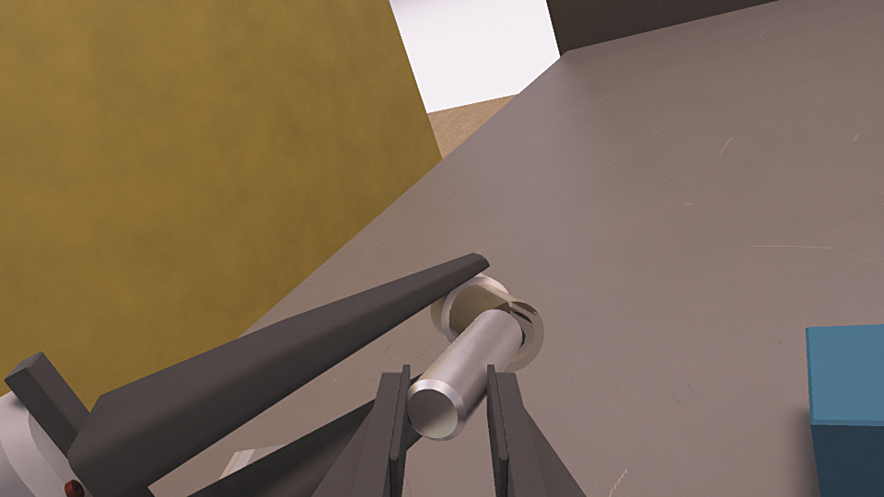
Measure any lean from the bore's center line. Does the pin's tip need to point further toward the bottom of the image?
Yes
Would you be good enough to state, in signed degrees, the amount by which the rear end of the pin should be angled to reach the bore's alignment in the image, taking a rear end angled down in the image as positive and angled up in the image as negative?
-4°
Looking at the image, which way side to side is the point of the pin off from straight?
Right
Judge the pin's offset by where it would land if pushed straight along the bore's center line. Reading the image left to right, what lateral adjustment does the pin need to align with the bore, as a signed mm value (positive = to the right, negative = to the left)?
+4.6 mm
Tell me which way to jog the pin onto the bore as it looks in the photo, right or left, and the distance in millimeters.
Right, 4.6 millimeters
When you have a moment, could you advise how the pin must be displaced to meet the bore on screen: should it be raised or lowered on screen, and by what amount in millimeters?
Lowered, 2.4 mm
